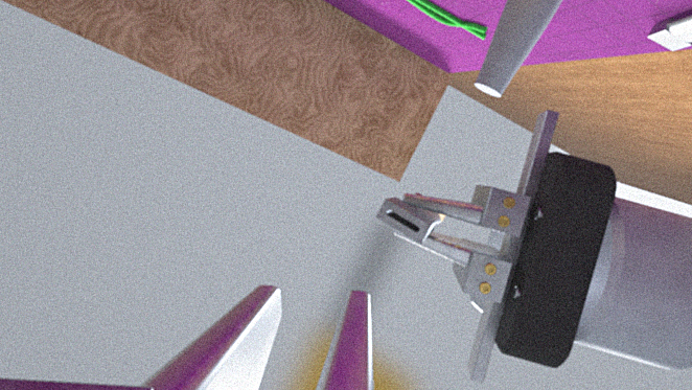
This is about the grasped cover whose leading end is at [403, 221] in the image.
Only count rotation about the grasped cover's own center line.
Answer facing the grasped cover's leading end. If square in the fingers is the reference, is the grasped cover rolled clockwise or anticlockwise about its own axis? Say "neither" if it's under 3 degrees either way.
Clockwise
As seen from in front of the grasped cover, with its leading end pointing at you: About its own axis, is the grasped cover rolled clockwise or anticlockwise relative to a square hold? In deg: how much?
Clockwise, 14 degrees
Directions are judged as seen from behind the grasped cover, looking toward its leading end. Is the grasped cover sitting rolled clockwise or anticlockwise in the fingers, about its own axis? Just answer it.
Anticlockwise
